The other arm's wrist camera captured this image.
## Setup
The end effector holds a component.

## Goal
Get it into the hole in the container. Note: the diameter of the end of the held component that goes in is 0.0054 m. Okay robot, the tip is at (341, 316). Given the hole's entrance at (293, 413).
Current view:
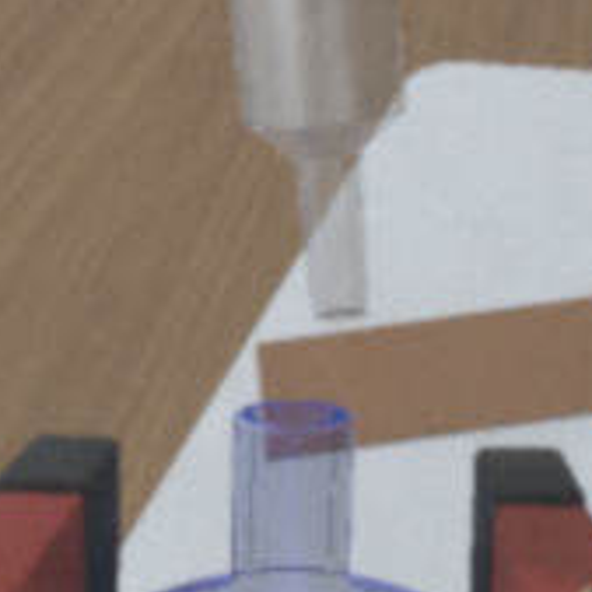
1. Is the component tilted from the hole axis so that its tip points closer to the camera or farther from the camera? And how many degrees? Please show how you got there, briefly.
If it were straight, the component would be seen about 79° from end-on
It's seen about 75° from end-on
Its back end leans 79 - 75 = 4° closer to the camera, so its tip points farther from the camera
So: Farther, 4°

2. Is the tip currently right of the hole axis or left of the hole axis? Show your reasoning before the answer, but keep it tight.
Tip at (341, 316), hole at (293, 413)
Gap along the axis ≈ 8.4 mm
Pushed straight in, it lands at (338, 419)
Its miss has a component of 45.1 px right
Scale that way ≈ 12.51 px/mm
Offset = 45.1 / 12.51 = 3.6 mm
So: Right

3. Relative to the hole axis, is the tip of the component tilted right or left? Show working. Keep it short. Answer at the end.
Tip at (341, 316)
20 mm back along its center line: (319, 62)
If it were straight, that would be at (347, 60)
The difference has a component of 27.4 px left
At about 13.07 px/mm, that's 27.4 / 13.07 = 2.1 mm
Its back end leans asin(2.1 / 20) = 6° that way, so its tip points right
So: Right

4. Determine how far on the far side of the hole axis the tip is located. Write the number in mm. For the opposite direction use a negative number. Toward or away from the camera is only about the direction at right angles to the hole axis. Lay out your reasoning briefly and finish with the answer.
Tip at (341, 316), hole at (293, 413)
Gap along the axis ≈ 8.4 mm
Pushed straight in, it lands at (338, 419)
Its miss has a component of 5.4 px closer to the camera
Scale that way ≈ 3.09 px/mm
Offset = 5.4 / 3.09 = 1.7 mm
So: -1.7

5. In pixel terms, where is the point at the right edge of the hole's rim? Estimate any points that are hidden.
(335, 414)

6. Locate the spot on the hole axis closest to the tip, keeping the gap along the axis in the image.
(295, 311)
